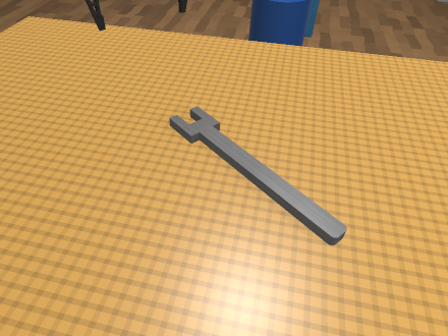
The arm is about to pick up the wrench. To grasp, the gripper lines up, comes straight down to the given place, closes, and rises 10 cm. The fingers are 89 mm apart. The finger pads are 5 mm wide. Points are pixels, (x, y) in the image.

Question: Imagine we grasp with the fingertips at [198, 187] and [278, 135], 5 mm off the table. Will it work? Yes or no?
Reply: Yes
